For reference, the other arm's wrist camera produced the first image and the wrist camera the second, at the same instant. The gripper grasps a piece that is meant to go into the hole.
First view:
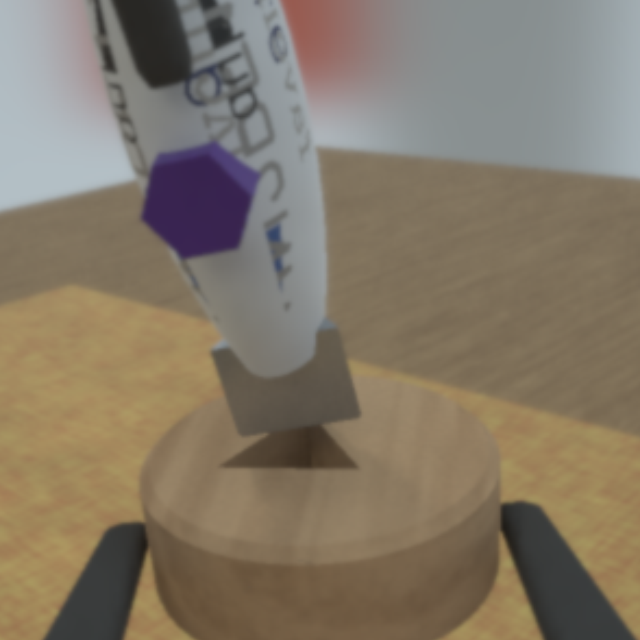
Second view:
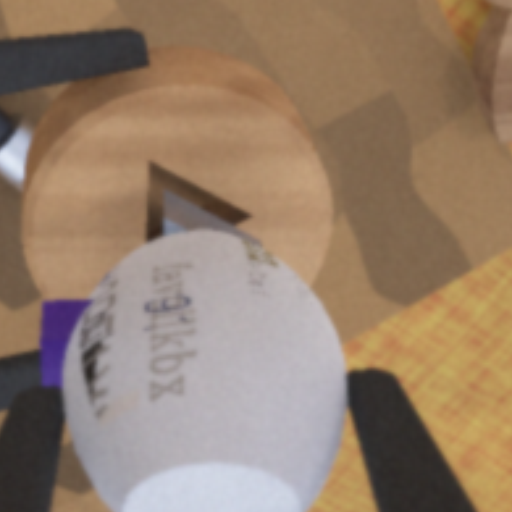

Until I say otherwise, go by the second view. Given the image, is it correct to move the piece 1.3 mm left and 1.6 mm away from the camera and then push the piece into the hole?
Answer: No. That move goes the wrong way. Swing the piece's back end 3.2 degrees right and 10.4 degrees away from the camera, pivoting on its tip. Twist it 2.8 degrees clockwise, as seen from its back end. Move the piece 1.3 mm left and 1.6 mm towards the camera. Then push it straight in.
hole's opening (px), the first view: (294, 447)
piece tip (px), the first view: (303, 408)
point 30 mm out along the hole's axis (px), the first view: (274, 214)
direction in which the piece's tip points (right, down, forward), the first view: [0.24, 0.82, 0.52]
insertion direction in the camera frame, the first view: [0.06, 0.88, 0.47]
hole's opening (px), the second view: (182, 216)
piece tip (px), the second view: (197, 239)
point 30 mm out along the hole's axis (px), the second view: (206, 334)
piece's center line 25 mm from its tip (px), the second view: (201, 310)
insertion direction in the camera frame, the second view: [-0.11, -0.49, 0.86]
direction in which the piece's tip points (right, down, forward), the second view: [-0.02, -0.34, 0.94]
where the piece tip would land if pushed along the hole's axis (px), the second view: (193, 223)
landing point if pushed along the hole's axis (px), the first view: (306, 441)
